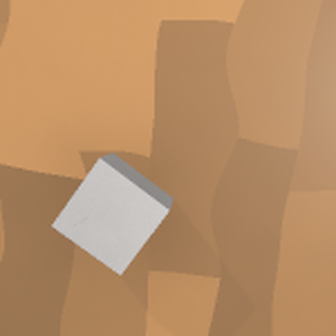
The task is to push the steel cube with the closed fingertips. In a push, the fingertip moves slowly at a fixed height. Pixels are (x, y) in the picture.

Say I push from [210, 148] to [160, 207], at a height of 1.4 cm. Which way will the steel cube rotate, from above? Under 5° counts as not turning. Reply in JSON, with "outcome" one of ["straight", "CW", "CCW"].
{"outcome": "CW"}
